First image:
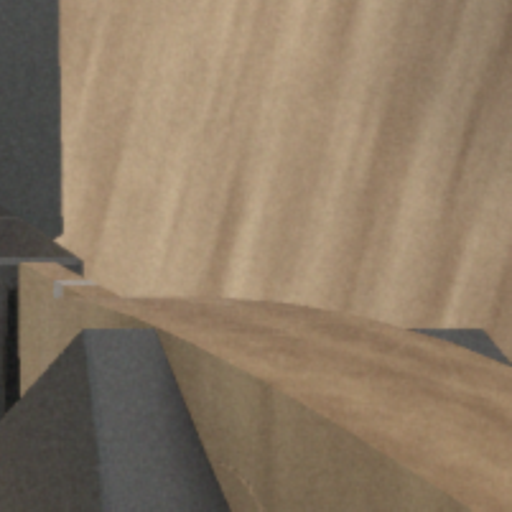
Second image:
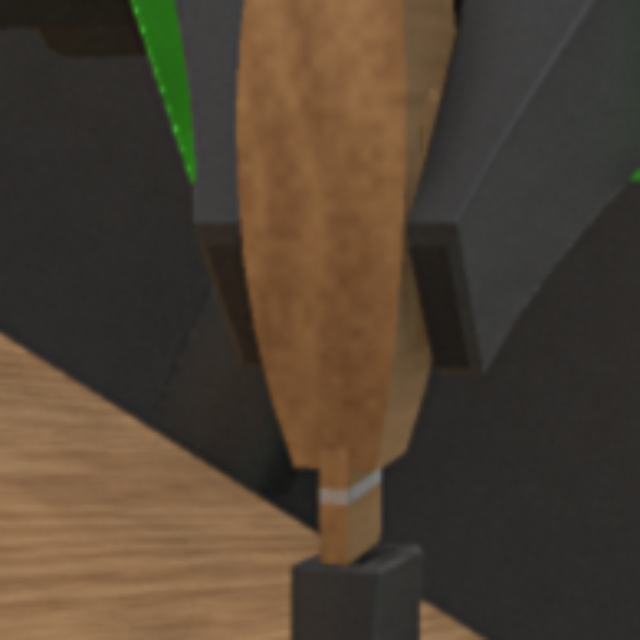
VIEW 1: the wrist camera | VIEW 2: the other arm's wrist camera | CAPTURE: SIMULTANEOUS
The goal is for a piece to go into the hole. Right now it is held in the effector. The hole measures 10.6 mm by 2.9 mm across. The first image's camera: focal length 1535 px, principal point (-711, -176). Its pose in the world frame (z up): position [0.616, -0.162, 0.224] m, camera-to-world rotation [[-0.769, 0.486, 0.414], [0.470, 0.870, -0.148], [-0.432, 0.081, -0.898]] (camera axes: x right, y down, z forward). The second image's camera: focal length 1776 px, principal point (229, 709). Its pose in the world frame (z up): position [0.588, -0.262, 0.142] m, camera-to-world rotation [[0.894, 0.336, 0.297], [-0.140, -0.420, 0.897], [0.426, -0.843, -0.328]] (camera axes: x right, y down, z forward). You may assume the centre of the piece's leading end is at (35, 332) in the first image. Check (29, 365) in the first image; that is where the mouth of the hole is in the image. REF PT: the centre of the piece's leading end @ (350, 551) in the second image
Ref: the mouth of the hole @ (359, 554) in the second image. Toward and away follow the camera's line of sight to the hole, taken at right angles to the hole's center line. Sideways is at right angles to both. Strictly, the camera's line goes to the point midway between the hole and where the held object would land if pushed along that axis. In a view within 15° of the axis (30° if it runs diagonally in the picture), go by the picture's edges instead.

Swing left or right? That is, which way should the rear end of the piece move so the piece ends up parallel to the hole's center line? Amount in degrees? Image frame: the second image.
1° right

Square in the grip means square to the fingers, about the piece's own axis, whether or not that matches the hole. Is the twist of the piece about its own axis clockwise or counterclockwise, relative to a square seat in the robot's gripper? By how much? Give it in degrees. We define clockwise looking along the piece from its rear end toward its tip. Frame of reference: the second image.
0°

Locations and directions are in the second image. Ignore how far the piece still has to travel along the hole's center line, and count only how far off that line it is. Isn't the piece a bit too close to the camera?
Yes

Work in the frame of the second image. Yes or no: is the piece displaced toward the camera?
Yes

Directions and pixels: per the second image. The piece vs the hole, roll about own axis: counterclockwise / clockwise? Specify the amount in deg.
0°

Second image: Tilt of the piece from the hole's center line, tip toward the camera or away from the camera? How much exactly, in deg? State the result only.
5° away

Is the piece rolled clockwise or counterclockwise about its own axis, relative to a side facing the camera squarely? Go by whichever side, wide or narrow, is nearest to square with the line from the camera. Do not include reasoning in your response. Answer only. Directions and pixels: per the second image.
Clockwise
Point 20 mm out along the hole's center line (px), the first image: (196, 508)
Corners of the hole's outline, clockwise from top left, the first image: (11, 292), (52, 292), (48, 438), (7, 438)
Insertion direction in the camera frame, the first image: [0.00, -0.06, 1.00]
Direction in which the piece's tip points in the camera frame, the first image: [0.00, 0.03, 1.00]
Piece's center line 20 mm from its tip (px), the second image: (351, 311)
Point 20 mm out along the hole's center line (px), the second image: (366, 317)
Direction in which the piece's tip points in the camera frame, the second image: [0.02, 0.95, 0.31]
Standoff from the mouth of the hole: 1 mm
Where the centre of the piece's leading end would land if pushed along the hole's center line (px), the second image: (350, 558)
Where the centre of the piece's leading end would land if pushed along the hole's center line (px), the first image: (31, 328)
